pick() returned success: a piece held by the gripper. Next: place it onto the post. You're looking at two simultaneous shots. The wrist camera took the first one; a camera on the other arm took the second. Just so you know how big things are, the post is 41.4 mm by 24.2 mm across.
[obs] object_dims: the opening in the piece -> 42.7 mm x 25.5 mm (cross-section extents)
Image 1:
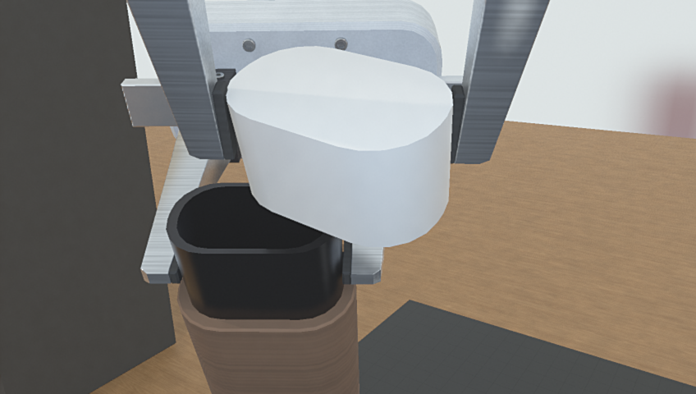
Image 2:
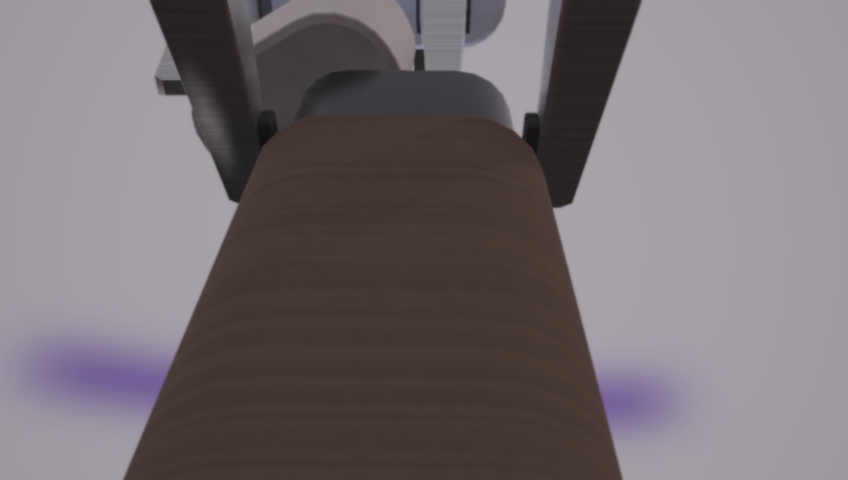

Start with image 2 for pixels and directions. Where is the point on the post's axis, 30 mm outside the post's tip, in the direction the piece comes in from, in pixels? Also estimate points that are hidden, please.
(408, 70)
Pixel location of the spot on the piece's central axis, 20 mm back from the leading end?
(315, 70)
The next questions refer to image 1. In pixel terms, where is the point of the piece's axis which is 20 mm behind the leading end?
(337, 112)
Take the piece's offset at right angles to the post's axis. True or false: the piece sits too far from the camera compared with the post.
False
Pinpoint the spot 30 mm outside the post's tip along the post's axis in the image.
(233, 110)
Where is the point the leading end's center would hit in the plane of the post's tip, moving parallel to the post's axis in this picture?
(347, 214)
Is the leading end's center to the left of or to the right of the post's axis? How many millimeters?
Right, 22.1 mm
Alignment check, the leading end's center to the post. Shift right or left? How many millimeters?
Left, 22.1 mm
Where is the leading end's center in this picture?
(346, 185)
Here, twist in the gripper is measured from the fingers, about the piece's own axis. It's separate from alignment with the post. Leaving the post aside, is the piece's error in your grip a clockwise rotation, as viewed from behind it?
Yes
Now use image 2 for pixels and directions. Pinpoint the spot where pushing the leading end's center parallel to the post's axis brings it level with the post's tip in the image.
(288, 126)
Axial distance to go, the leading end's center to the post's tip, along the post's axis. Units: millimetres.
9.1 mm
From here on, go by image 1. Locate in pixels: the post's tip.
(254, 215)
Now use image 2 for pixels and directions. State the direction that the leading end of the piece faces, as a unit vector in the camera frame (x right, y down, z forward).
[-0.06, 0.58, -0.81]
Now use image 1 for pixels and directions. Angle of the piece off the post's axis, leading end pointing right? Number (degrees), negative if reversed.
3
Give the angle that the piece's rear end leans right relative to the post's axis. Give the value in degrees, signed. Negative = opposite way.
-3
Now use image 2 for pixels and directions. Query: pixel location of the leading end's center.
(296, 106)
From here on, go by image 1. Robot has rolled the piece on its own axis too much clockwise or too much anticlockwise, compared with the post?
clockwise
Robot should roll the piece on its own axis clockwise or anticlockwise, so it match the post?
anticlockwise
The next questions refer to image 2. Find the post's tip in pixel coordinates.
(403, 129)
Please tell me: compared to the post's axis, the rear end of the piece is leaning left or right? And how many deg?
Right, 3 deg
